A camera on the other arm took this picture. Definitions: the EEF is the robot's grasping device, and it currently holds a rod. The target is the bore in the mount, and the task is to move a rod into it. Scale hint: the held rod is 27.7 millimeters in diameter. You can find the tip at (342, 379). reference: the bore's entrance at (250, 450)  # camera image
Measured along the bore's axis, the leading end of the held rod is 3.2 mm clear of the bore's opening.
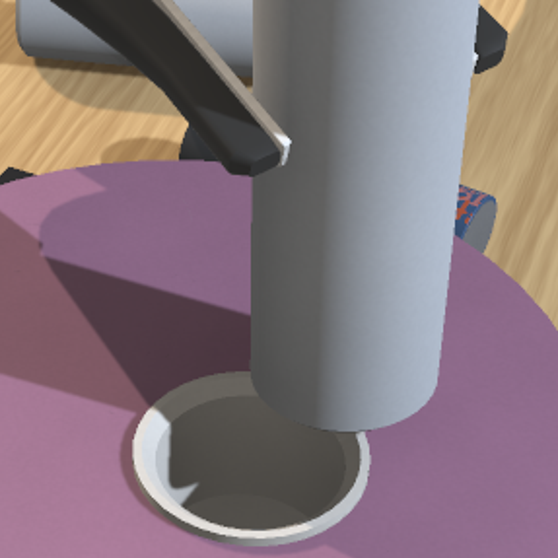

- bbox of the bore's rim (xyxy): [155, 386, 346, 520]
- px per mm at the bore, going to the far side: 4.8
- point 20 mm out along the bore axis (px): (258, 347)
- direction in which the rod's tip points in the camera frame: [0.08, 0.73, 0.68]
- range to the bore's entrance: 23.6 cm
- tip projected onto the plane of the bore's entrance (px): (340, 395)
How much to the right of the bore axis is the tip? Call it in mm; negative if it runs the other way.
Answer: +12.4
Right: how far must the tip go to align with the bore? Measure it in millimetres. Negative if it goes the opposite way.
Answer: -12.4
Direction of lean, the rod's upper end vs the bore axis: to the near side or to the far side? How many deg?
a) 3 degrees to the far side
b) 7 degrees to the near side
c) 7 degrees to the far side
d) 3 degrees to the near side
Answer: a
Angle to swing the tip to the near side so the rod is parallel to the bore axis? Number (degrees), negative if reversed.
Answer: -3
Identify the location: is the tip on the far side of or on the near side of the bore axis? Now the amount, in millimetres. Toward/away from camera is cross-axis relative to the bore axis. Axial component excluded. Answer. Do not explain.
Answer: 13.7 mm to the far side
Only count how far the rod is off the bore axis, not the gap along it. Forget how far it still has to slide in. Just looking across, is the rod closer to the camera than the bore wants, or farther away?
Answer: farther away
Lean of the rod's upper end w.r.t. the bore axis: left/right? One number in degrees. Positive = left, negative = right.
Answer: +3
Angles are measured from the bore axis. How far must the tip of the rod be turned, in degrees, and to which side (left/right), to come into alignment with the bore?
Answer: 3 degrees, left
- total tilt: 4 degrees
